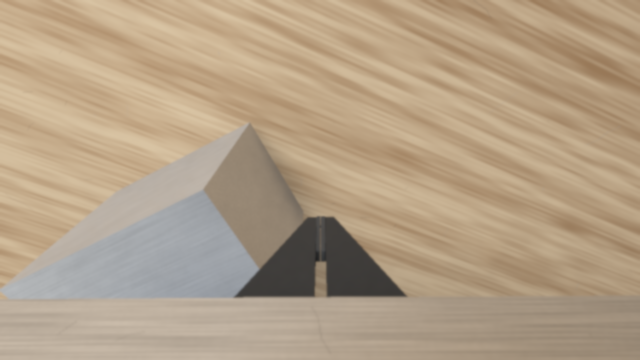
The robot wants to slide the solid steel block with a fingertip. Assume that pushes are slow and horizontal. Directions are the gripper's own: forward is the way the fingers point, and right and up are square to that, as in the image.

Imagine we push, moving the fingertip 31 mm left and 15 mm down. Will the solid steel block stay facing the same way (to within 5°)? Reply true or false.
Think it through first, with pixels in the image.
The push goes from [321, 221] to [230, 259].
In the image, it goes mostly left.
The center of mass is at [186, 241]. Projected to the push's height, it's at [155, 292].
The push's line passes through the center of mass.
Pushing left, through the center of mass, slides it with almost no turn.
Answer: true

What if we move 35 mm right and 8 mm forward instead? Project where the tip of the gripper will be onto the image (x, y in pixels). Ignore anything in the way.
[422, 209]

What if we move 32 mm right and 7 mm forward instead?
[414, 210]

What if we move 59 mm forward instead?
[321, 157]
